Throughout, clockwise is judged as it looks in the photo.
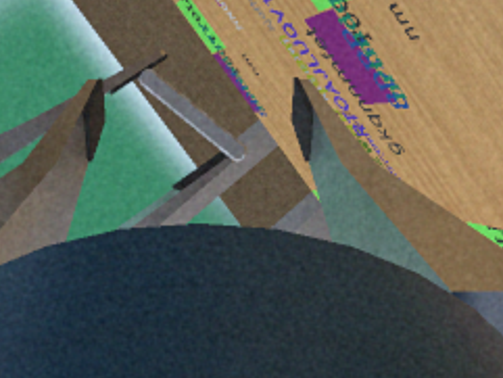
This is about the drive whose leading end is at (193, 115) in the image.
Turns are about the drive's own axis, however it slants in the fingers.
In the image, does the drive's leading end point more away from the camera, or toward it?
Toward

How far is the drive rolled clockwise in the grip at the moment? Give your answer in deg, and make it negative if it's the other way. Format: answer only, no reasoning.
-17.1
